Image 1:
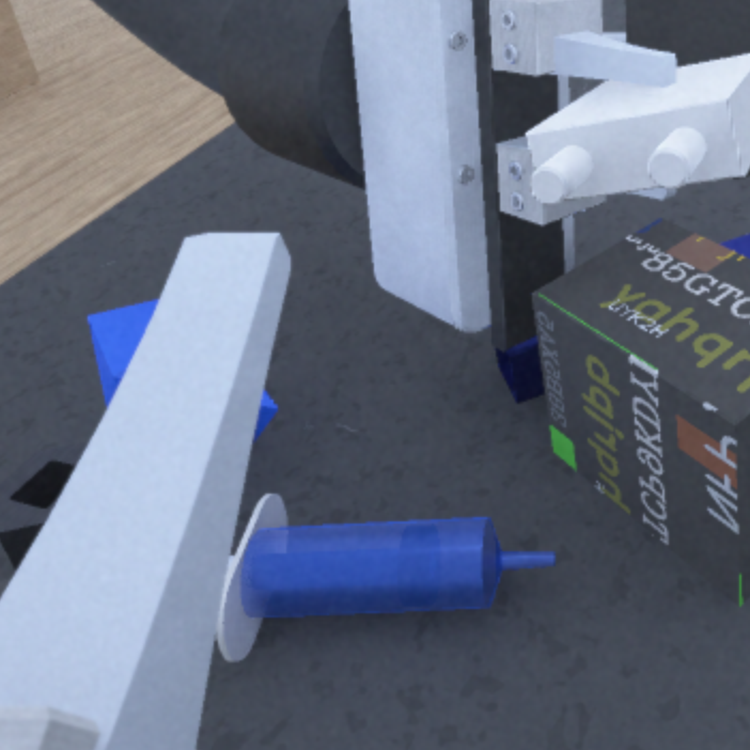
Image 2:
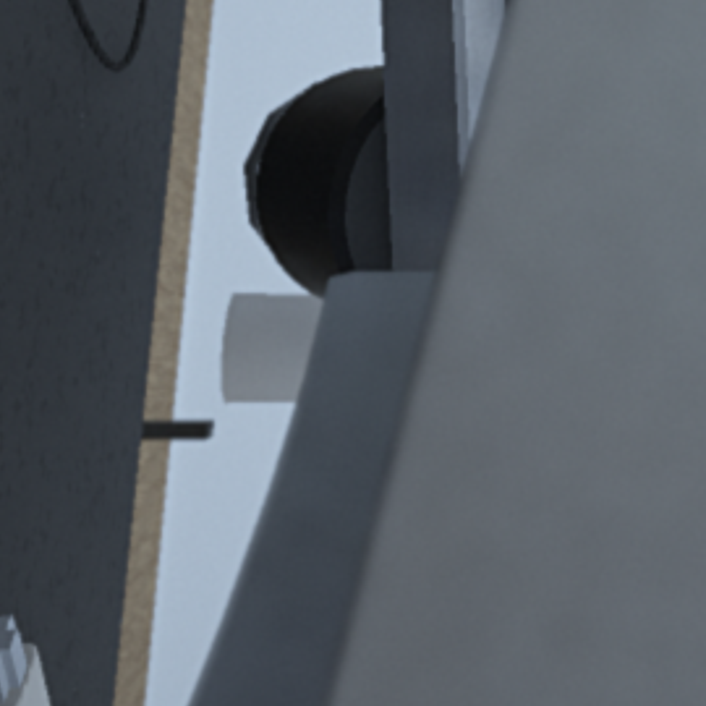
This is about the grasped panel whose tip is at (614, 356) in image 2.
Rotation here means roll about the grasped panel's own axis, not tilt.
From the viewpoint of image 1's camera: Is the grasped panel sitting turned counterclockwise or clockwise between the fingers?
Counterclockwise

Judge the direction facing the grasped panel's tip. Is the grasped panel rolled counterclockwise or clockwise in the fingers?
Counterclockwise
